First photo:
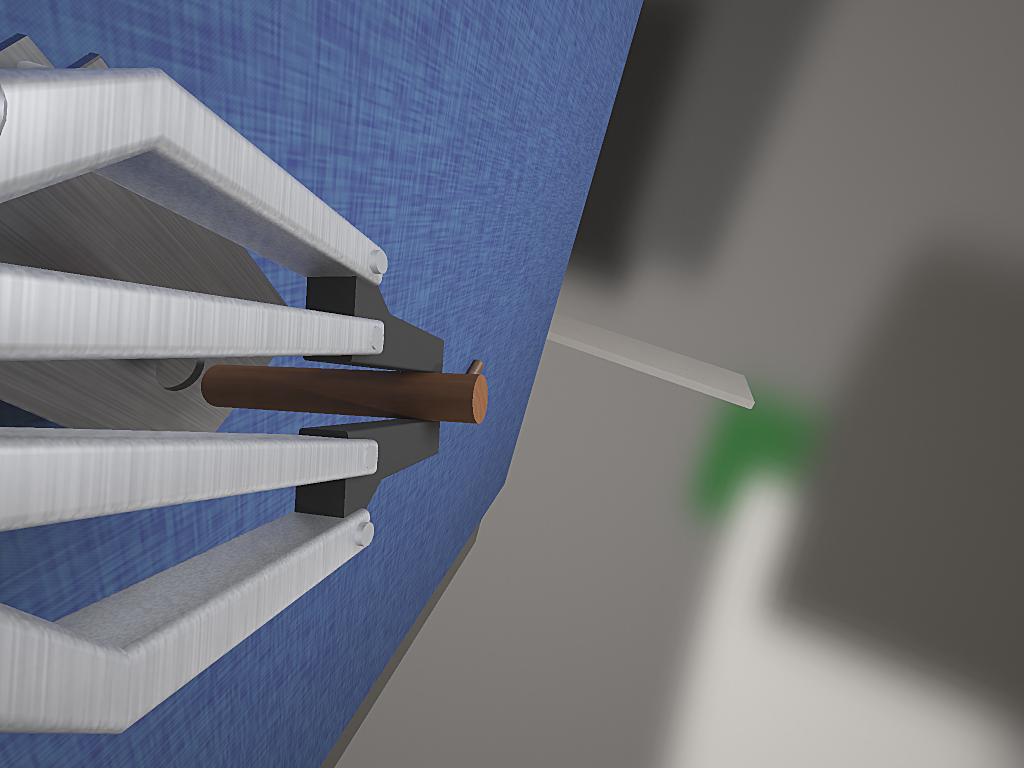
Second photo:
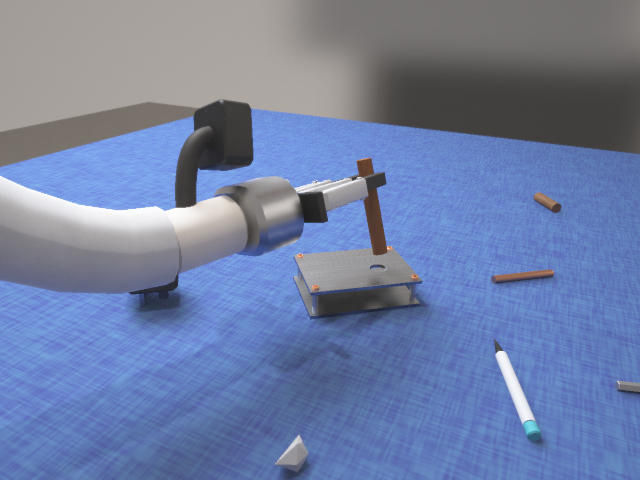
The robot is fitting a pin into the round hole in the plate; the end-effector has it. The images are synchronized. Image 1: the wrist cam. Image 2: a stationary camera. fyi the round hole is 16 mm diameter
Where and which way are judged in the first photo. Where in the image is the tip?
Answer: (219, 385)

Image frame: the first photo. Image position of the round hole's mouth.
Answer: (181, 367)

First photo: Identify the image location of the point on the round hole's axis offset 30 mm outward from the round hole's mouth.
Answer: (256, 400)

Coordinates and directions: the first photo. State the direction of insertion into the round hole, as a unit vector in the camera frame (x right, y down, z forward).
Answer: [-0.92, -0.34, 0.21]

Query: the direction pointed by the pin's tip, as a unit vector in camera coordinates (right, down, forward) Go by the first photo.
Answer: [-0.97, -0.04, 0.24]

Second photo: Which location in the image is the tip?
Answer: (380, 253)

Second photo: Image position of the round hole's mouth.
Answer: (378, 268)

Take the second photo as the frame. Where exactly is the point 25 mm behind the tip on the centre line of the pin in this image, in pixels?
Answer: (375, 226)

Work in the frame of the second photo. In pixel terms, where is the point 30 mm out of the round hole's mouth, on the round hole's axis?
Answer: (381, 238)

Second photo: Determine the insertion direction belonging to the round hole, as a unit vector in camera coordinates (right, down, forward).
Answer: [-0.02, 0.91, 0.42]

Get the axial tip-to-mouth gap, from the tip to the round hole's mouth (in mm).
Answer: 15.7

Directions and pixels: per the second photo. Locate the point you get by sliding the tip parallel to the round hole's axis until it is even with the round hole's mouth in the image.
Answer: (378, 268)

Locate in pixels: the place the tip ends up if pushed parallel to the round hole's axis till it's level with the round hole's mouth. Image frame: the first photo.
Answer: (181, 368)

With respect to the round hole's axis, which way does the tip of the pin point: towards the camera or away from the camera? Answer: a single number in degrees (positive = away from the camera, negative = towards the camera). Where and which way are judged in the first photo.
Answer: +7

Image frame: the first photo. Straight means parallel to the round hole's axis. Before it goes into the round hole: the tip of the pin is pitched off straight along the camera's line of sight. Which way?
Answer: Away from the lens

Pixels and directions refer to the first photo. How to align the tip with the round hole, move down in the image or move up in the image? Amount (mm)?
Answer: 0.3 mm up

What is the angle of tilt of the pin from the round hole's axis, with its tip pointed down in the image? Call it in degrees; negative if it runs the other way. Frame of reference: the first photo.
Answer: +16

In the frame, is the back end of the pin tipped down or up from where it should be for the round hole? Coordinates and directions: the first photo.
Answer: up
